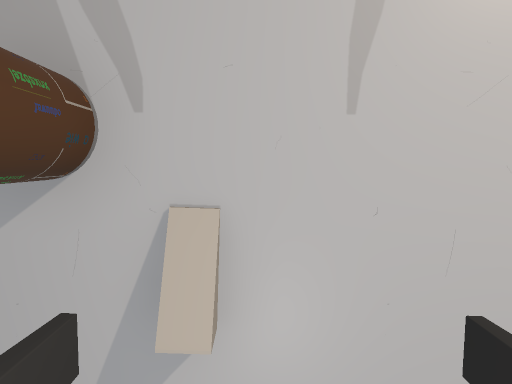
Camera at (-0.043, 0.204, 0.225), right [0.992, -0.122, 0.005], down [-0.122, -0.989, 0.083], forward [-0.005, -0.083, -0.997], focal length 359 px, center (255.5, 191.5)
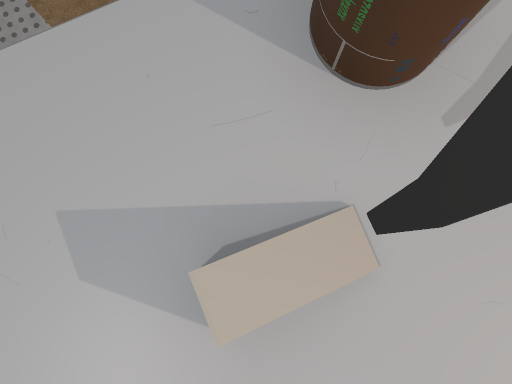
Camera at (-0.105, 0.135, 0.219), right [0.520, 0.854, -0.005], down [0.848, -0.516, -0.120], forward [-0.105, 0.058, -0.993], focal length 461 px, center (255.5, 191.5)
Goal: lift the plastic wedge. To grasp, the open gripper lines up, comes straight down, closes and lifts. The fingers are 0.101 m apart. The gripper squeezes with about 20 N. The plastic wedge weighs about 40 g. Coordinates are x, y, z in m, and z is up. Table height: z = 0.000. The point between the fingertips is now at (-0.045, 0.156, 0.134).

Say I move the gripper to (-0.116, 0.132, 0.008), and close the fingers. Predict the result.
It's held firmly, and lifts cleanly.

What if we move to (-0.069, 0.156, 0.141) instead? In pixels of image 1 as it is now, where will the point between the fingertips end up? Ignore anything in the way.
(173, 370)

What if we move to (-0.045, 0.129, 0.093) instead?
(274, 357)
